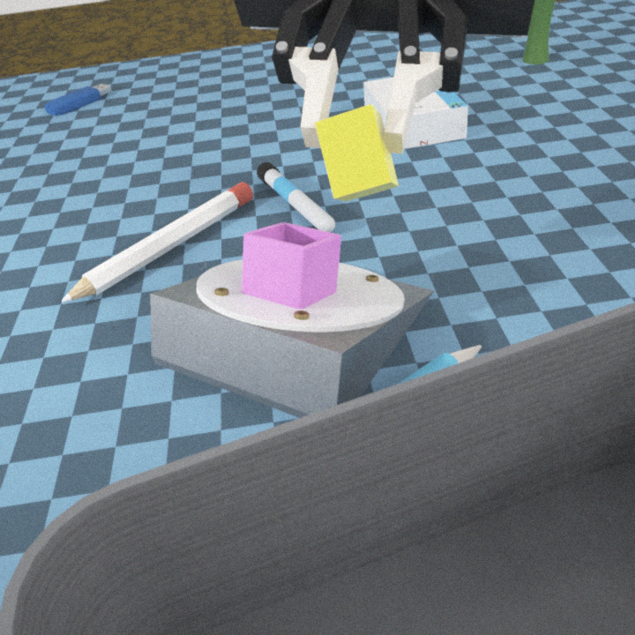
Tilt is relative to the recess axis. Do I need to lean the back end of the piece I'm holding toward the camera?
Yes.

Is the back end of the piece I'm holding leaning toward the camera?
No.

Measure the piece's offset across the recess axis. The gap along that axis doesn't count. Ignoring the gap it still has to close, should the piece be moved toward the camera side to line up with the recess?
Yes

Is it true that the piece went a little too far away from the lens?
Yes

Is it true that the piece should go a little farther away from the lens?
No

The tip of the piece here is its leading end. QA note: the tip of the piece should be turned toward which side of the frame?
Left

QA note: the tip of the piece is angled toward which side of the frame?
Right

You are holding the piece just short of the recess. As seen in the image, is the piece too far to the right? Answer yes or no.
Yes
